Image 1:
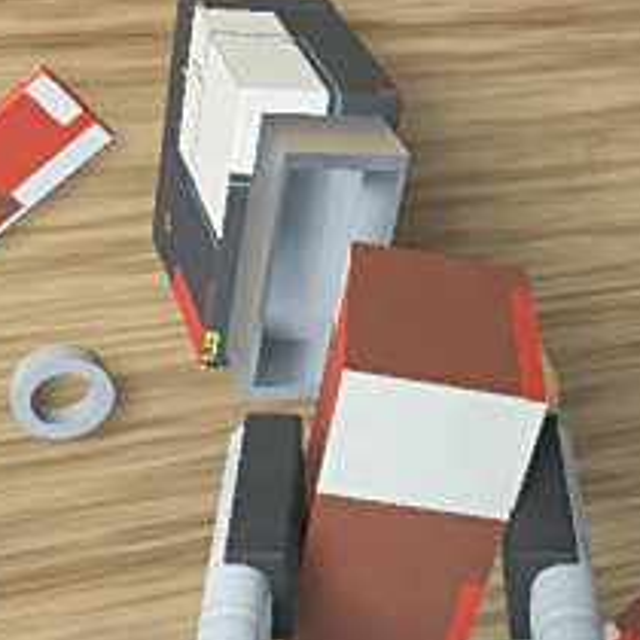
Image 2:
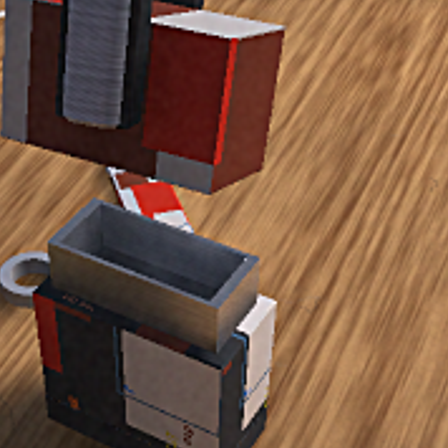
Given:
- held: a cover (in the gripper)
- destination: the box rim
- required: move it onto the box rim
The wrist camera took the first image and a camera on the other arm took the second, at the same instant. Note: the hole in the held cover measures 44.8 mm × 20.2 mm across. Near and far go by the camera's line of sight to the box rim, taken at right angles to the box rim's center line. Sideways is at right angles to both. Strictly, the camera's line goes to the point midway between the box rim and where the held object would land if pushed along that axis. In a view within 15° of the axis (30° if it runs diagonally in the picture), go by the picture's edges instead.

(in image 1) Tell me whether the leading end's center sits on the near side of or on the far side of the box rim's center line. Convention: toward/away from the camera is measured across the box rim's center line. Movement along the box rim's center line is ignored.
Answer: far side

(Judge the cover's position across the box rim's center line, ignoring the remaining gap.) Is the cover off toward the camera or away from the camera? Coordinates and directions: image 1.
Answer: away from the camera

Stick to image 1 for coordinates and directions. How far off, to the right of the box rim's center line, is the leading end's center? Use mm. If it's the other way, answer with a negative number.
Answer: 2

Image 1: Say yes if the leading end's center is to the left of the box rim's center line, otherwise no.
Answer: no

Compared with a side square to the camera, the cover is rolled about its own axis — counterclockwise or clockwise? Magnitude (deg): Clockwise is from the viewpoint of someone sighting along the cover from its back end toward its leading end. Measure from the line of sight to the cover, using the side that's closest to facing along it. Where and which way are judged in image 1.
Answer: 12 deg clockwise

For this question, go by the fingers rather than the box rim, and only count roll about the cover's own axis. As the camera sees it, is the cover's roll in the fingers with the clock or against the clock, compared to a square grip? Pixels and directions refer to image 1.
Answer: with the clock

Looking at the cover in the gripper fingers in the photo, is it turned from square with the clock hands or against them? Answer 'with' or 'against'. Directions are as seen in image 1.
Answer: with

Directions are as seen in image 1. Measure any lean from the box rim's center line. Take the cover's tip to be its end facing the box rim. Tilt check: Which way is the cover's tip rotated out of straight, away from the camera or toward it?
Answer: The tip is rotated 8° away from the camera.

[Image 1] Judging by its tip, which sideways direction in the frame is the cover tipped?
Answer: Right

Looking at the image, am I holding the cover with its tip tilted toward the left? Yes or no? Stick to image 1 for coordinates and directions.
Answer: No
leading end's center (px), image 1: [403, 396]
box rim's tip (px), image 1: [323, 282]
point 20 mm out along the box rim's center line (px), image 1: [365, 360]
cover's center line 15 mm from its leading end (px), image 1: [403, 471]
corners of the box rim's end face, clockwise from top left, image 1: [284, 152], [409, 154], [357, 395], [243, 401]
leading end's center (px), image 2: [130, 153]
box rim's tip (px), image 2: [152, 249]
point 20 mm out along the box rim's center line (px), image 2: [150, 172]
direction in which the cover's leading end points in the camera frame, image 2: [-0.10, 0.87, 0.48]
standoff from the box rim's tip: 26 mm
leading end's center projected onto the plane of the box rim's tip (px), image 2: [134, 256]
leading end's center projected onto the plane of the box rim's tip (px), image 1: [345, 293]

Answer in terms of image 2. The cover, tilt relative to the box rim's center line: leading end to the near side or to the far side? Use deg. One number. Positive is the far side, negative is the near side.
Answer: -18

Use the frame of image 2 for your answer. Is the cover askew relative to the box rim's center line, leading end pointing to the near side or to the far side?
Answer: near side

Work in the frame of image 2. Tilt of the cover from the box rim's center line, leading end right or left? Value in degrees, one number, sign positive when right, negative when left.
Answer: -8

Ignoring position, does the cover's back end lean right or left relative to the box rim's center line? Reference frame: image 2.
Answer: right
